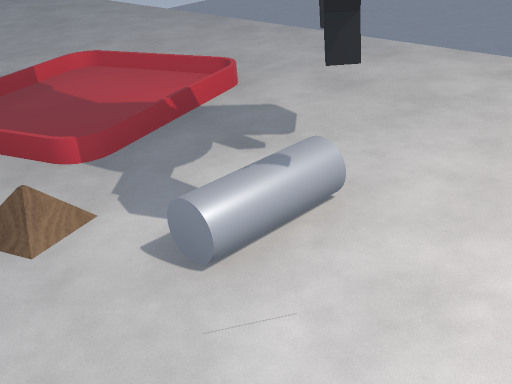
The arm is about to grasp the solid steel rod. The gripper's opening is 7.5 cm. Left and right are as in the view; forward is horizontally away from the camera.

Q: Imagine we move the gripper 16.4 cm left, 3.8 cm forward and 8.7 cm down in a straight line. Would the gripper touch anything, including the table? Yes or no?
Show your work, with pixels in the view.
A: Path of the gripper's tip: [338, 42] to [80, 187]
Height above the table: 9.3 cm to 0.6 cm
After 17.8 cm, a finger hits the pyramid at [62, 206].
Answer: Yes
